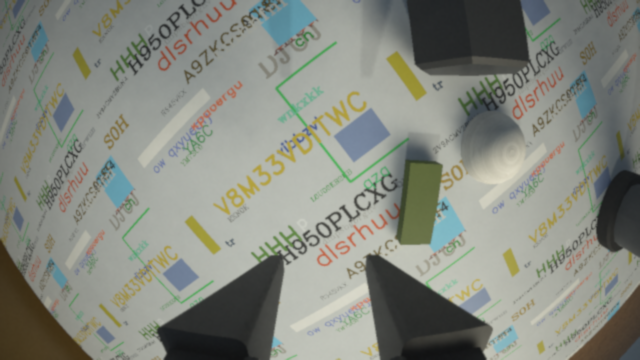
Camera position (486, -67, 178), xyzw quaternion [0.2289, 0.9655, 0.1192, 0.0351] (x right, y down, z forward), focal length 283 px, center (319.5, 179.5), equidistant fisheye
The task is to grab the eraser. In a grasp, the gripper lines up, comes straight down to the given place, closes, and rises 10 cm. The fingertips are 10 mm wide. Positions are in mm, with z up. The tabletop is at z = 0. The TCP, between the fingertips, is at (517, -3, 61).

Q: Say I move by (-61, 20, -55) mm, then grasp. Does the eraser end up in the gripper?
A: Yes
